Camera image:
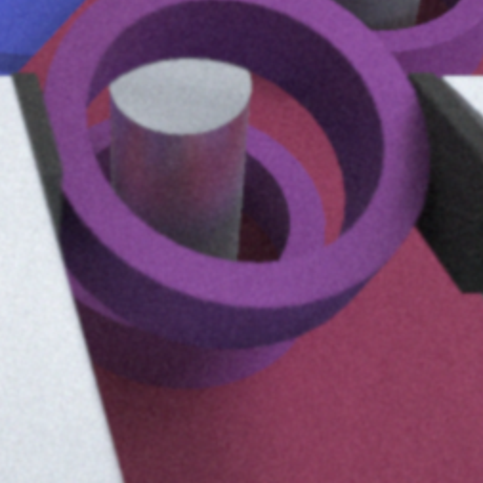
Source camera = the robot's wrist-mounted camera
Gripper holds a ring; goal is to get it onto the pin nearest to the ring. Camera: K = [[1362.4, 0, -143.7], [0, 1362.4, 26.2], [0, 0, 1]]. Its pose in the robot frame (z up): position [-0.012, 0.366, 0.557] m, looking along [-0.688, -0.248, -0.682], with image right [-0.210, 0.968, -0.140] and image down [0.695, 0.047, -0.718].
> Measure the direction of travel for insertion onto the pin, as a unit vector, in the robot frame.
[0.00, 0.00, -1.00]
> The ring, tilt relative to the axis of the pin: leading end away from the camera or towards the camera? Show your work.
Leading end at [205, 177]
10 mm back along its center line: [233, 124]
If it were straight, that would be at [210, 97]
The difference has a component of 21.7 px towards the camera
At about 9.29 px/mm, that's 21.7 / 9.29 = 2.3 mm
Its rear end leans asin(2.3 / 10) = 13° that way, so its leading end points away from the camera
So: Away
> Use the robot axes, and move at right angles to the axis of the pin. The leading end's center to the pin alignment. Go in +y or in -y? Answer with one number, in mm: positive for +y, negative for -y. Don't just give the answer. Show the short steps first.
Move right ≈ -2.6 mm, along [-0.01, 1.00, 0.00]
Move away from the camera ≈ 15.4 mm, along [-1.00, -0.01, 0.00]
y: -2.6 × 1.0 + 15.4 × -0.01 = -2.8 mm
So: -2.8
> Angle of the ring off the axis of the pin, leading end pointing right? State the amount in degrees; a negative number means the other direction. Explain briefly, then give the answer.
Leading end at [205, 177]
10 mm back along its center line: [233, 124]
If it were straight, that would be at [210, 97]
The difference has a component of 24.3 px right
At about 13.04 px/mm, that's 24.3 / 13.04 = 1.9 mm
Its rear end leans asin(1.9 / 10) = 11° that way, so its leading end points left
So: -11
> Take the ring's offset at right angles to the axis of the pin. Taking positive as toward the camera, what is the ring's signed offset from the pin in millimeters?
+15.4 mm
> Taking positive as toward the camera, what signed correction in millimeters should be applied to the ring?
-15.4 mm
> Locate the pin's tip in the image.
[179, 82]
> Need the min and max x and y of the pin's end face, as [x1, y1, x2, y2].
[109, 34, 250, 133]
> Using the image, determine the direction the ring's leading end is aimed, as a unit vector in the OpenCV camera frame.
[0.00, 0.51, 0.86]
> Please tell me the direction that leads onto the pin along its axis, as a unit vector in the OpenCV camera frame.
[0.14, 0.72, 0.68]
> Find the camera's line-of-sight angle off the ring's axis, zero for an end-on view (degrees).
28°
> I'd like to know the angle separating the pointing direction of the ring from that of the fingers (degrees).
55°
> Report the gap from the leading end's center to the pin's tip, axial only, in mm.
4.6 mm
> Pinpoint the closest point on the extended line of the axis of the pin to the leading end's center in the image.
[180, 48]
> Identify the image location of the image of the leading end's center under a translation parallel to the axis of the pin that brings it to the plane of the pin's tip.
[204, 211]
